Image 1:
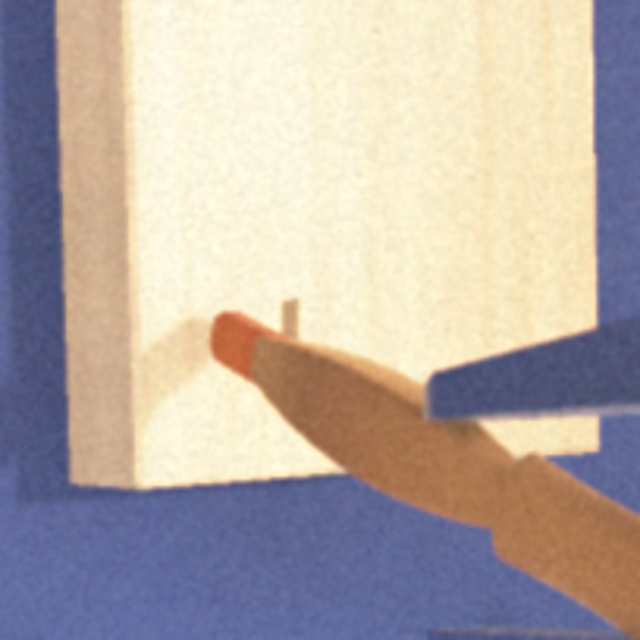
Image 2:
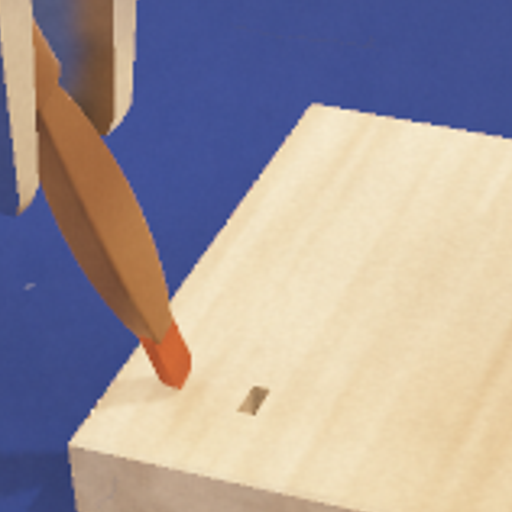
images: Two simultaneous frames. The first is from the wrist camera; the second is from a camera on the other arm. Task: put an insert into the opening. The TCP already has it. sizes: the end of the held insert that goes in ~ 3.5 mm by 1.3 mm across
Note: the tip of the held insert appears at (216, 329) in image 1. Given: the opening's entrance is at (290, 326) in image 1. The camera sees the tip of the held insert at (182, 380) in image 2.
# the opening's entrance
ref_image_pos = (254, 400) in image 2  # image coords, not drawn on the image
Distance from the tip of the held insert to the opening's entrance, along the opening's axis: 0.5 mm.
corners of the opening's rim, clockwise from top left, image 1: (280, 299), (299, 298), (300, 354), (281, 355)
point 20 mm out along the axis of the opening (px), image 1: (500, 320)
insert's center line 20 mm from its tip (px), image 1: (374, 422)
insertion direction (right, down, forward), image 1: [-0.47, -0.04, 0.88]
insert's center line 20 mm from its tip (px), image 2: (103, 225)
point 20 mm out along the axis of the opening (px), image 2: (242, 202)
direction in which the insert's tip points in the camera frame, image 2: [0.24, 0.49, 0.84]
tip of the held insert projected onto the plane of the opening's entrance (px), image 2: (182, 384)
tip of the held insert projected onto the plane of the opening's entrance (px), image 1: (211, 329)

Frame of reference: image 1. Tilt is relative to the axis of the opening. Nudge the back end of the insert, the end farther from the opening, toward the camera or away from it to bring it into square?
Away from it

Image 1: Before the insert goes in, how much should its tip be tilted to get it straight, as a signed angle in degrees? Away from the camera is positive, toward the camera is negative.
-9°

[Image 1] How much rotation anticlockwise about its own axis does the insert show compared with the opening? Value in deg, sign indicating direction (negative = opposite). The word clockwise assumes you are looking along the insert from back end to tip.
-4

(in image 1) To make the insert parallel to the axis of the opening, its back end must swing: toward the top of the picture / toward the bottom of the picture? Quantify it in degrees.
17 deg up

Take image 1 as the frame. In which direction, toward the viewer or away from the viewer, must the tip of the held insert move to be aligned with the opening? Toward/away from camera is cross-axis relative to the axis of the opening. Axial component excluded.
away
